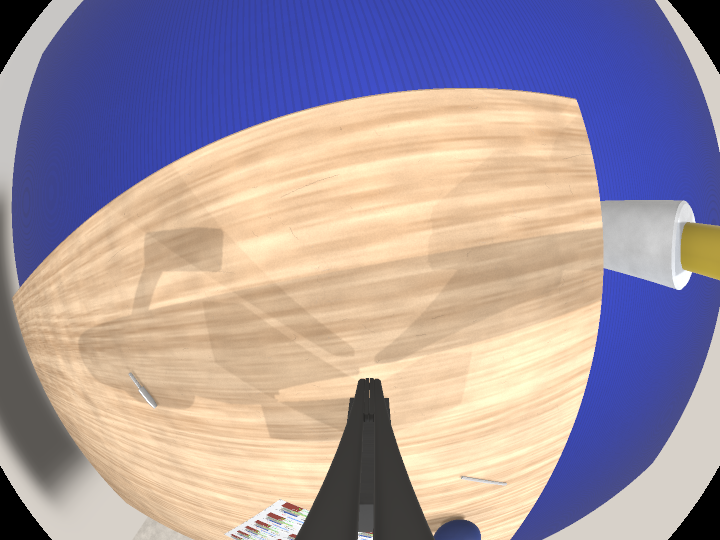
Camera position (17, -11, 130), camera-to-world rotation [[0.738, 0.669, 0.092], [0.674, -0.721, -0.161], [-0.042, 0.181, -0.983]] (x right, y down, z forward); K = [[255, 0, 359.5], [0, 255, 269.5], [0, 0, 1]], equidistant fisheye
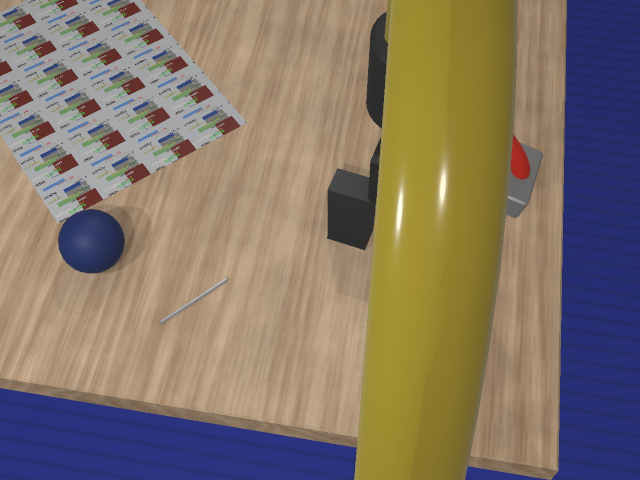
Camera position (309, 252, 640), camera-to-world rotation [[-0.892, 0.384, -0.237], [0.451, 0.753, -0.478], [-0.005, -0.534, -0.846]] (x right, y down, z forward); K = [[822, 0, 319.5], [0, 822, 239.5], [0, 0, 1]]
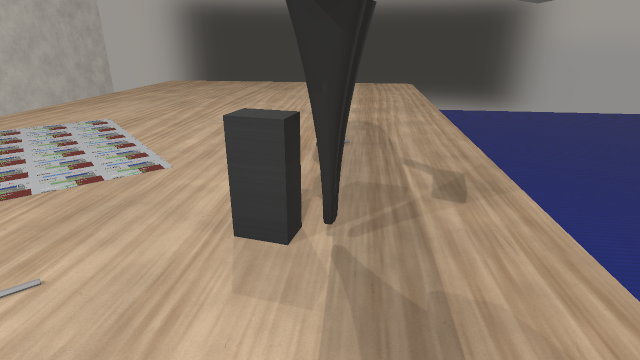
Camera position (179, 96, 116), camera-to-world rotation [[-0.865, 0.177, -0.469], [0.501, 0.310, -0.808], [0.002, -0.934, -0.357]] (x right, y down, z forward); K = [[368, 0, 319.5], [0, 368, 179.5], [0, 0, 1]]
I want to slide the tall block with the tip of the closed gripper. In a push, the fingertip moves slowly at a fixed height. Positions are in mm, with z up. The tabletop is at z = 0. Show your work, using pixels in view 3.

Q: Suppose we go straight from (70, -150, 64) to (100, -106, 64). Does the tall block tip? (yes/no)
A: Center of mass: (265, 175)
Path: (279, 116) to (264, 134)
The push is 64 mm up, and the edge of the base is 14 mm past the center of mass.
Tipping takes table friction over about 0.2, and most tables have more.
Answer: yes
